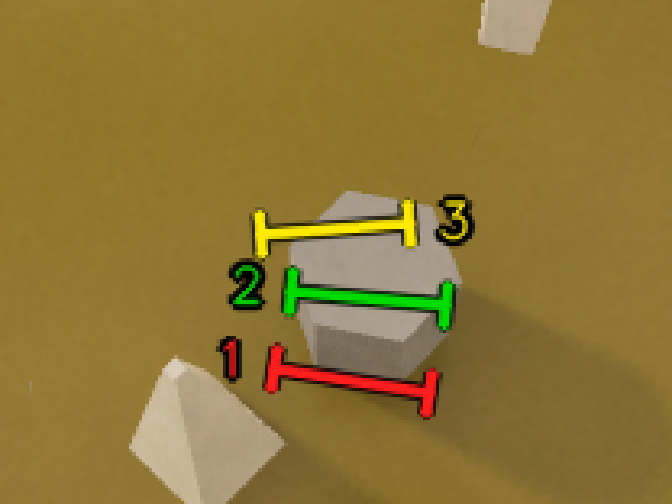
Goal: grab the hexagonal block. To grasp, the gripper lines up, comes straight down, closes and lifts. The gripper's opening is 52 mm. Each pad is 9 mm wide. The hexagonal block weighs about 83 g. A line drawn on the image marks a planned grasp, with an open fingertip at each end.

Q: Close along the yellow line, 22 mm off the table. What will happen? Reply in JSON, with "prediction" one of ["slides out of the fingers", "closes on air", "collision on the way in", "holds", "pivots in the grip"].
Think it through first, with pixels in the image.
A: Open fingertips: [261, 234] and [408, 223]
Way in: clear.
The fingers overlap it by 22 mm from their tips.
They meet a corner or a slope.
That's too steep for friction to hold.
Answer: {"prediction": "slides out of the fingers"}
